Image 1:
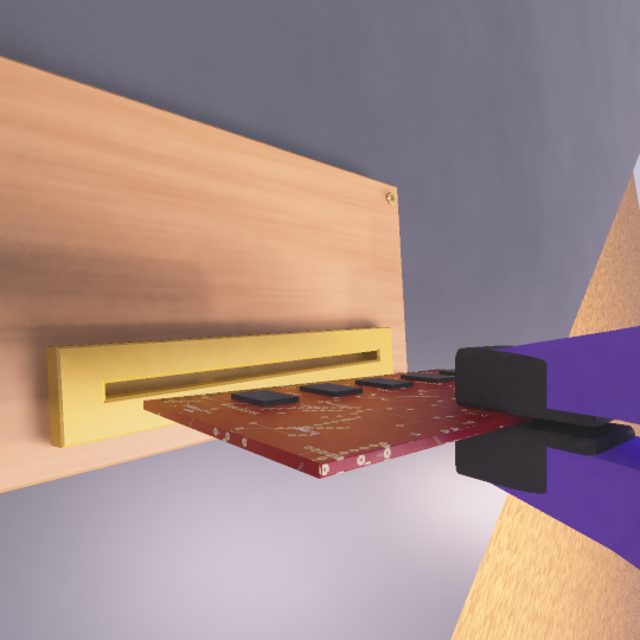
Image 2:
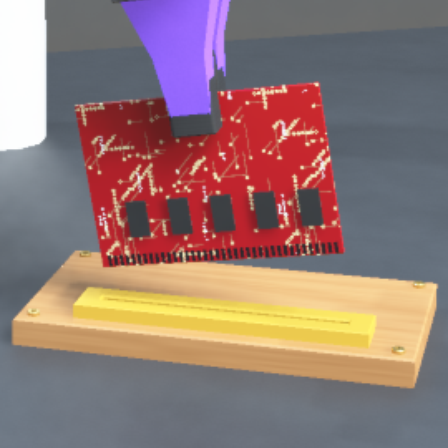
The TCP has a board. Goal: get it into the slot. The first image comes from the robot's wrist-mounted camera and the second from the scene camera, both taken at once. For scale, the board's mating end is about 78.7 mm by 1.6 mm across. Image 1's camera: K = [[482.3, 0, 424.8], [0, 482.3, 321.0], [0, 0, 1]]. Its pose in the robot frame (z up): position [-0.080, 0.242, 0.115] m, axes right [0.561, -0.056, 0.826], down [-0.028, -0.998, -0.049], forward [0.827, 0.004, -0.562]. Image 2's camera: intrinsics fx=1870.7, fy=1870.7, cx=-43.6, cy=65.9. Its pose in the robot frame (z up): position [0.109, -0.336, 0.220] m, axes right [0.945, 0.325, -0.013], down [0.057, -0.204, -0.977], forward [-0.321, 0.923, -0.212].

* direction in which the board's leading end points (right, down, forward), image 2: [0.18, 0.96, 0.20]
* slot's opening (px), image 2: (222, 309)
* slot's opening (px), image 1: (278, 368)
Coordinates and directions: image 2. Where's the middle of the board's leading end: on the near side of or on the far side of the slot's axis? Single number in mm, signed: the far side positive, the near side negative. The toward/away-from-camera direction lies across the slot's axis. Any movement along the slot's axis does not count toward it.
-3.5
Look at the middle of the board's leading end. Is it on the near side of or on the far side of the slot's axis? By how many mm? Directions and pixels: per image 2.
near side, 3.5 mm
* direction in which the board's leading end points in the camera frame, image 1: [-0.72, 0.00, 0.69]
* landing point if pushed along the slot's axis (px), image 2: (220, 312)
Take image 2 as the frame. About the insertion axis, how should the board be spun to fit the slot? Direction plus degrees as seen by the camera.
CCW 2°
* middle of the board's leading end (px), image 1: (328, 384)
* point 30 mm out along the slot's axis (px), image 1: (367, 369)
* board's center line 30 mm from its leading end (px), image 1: (418, 397)
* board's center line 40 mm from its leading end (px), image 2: (201, 140)
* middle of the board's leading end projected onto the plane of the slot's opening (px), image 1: (279, 382)
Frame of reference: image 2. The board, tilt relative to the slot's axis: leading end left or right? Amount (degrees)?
right, 10°
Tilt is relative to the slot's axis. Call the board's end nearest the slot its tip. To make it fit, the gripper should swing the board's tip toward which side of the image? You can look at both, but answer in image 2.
Left
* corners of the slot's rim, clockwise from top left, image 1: (108, 383), (377, 350), (378, 359), (109, 399)
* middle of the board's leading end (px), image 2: (221, 259)
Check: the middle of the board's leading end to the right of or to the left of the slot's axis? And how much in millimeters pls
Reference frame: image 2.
left, 0.8 mm
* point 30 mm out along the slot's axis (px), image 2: (224, 219)
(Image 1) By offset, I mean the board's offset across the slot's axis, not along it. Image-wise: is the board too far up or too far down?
Too far down
